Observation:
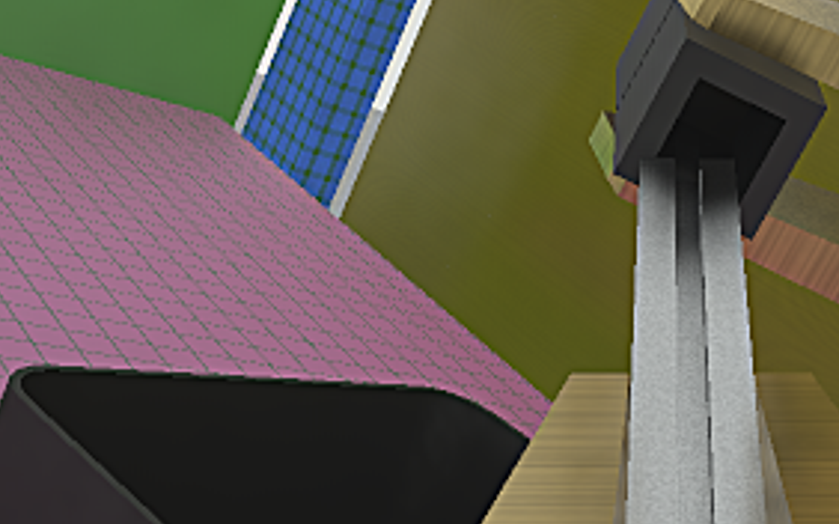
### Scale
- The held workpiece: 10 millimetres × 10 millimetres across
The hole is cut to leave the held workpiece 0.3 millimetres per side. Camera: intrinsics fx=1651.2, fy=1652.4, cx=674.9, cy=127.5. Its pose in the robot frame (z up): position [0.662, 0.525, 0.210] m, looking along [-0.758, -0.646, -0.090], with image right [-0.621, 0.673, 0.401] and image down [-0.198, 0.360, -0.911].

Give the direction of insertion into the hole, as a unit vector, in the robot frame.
[-0.64, -0.74, 0.19]

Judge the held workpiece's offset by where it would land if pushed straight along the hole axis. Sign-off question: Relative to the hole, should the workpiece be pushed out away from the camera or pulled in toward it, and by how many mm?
In toward the camera, 6.1 mm

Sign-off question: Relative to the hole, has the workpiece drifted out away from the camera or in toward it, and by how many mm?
Out away from the camera, 6.1 mm

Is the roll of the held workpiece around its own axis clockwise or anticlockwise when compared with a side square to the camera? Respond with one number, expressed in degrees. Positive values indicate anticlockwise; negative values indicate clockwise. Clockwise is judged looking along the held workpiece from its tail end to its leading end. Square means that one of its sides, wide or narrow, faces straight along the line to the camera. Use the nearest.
-3

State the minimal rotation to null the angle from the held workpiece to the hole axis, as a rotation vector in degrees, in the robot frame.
[4, -4, -1]

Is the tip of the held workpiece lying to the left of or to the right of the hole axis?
Left

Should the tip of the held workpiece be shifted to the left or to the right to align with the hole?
Right

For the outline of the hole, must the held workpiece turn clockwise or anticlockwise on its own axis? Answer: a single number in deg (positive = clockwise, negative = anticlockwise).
+26

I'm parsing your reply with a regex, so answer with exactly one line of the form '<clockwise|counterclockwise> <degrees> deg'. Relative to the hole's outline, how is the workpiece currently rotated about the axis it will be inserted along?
counterclockwise 26 deg

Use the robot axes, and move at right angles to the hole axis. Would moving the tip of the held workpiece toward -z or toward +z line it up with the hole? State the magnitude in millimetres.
+z, 7.3 mm

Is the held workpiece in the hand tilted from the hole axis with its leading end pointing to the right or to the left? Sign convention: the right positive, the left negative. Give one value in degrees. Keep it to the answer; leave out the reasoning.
+2

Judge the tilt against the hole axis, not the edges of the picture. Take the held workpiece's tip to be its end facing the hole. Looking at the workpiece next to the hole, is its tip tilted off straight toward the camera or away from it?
Its tip is tilted off toward the camera.

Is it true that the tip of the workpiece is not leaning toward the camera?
No

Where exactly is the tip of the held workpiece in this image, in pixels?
[685, 201]

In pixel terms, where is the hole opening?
[719, 141]

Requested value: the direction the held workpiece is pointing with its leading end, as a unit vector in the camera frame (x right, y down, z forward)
[0.00, -0.40, 0.92]

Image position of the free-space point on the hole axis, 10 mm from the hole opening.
[724, 172]

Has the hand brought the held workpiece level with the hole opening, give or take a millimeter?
Yes

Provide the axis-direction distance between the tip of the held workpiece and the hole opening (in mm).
0.7 mm

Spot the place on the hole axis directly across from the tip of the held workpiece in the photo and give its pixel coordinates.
[720, 143]

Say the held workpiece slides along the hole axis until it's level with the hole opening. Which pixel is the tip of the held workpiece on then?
[685, 199]
